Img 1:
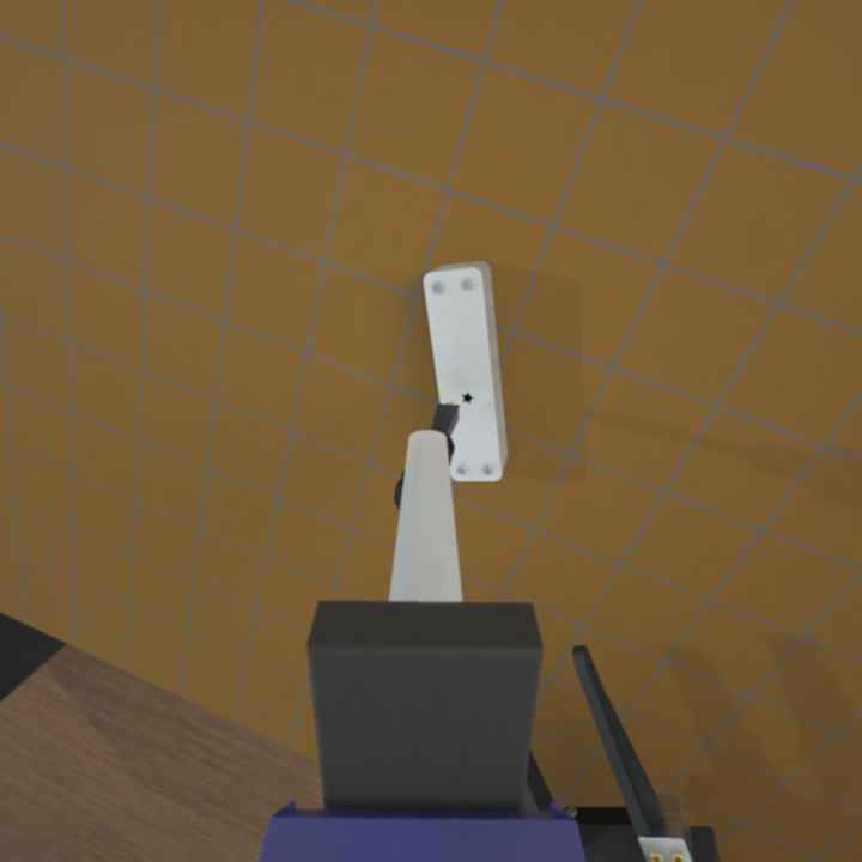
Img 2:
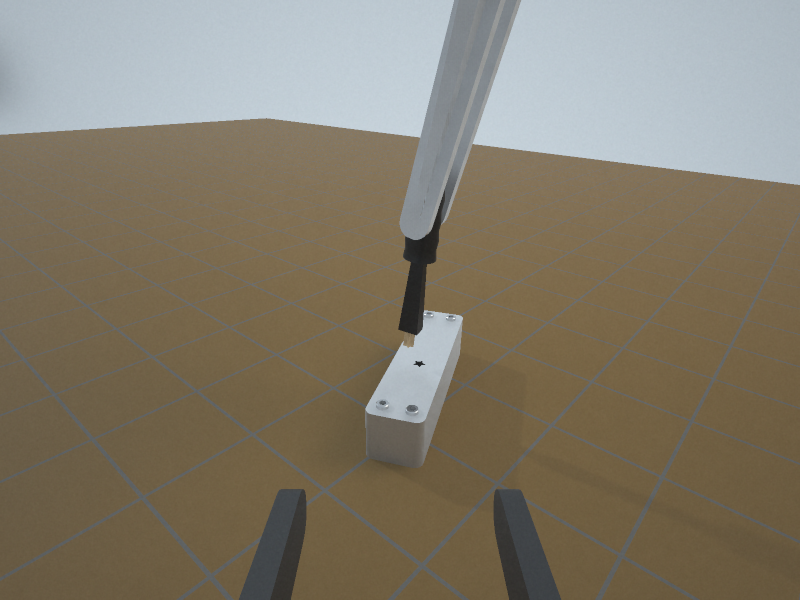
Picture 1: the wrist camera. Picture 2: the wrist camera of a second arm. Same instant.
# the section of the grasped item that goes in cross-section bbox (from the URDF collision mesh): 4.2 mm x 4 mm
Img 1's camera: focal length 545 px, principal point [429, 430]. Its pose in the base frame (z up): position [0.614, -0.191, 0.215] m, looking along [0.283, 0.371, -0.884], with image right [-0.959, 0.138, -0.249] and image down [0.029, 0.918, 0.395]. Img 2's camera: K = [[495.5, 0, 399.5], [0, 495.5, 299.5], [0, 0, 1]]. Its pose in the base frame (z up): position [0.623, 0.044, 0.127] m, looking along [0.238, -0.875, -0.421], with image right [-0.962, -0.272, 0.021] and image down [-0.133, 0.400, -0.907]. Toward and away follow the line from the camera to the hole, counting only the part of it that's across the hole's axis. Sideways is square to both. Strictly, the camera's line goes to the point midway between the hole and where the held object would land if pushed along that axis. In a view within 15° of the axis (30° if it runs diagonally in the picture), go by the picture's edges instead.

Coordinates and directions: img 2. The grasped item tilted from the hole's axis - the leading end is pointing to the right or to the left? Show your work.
Leading end at [408, 345]
30 mm back along its center line: [417, 276]
If it were straight, that would be at [410, 275]
The difference has a component of 6.5 px to the right
At about 2.68 px/mm, that's 6.5 / 2.68 = 2.4 mm
Its tail end leans asin(2.4 / 30) = 5° that way, so its leading end points to the left
Answer: left
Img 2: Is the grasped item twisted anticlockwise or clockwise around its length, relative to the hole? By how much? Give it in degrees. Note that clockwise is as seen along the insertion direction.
9° clockwise
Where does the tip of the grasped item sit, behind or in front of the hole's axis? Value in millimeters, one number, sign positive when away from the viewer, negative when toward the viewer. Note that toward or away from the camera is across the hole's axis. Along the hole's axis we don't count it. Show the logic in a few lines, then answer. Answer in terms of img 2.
Img 2: leading end at [408, 345], hole at [419, 363]
Img 1: leading end at [451, 404], hole at [467, 398]
Let g be the gap along the axis, d the offset away from img 2's camera, and s the offset to the right in img 2
s ≈ -4.6 mm
In img 2 it looks 7.1 mm out along the axis: 0.85 g + 0.53 d + 0.01 s = 7.1
In img 1 it looks 5.1 mm out along the axis: 0.39 g - 0.63 d - 0.67 s = 5.1
Solving: g = 7.5 mm, d = 1.4 mm
Answer: 1.4
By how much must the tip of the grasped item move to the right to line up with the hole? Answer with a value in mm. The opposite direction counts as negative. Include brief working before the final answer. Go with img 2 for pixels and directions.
Leading end at [408, 345], hole at [419, 363]
Gap along the axis ≈ 7.5 mm
Pushed straight in, it lands at [407, 361]
Its miss has a component of 11.5 px to the left
Scale that way ≈ 2.48 px/mm
Offset = 11.5 / 2.48 = 4.6 mm
Answer: 4.6
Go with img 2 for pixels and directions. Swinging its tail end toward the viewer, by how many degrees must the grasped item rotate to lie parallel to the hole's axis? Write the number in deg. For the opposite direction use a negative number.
-1
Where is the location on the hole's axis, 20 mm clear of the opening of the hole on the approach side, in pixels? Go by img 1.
[456, 417]
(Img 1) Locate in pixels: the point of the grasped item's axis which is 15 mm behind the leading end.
[445, 419]
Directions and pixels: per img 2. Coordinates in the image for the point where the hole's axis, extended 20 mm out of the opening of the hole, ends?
[421, 319]
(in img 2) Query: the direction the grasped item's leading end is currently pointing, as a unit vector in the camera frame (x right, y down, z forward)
[-0.10, 0.89, 0.44]
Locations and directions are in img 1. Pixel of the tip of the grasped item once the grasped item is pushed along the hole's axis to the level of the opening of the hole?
[455, 398]
